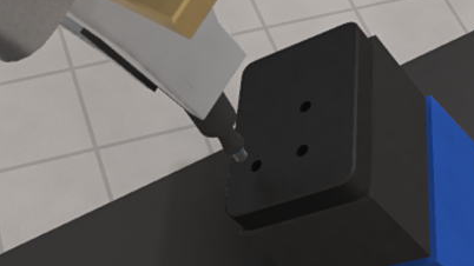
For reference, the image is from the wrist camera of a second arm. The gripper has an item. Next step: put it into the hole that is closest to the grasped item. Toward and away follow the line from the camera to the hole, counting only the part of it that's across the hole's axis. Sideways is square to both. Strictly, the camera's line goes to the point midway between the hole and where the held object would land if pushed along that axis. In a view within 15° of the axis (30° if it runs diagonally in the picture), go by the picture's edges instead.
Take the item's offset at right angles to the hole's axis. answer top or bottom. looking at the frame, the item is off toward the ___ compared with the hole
bottom

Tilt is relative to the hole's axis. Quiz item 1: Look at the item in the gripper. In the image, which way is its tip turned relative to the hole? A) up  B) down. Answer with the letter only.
B

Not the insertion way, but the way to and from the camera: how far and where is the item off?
1.2 mm too close to the camera

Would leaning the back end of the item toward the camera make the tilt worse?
Yes
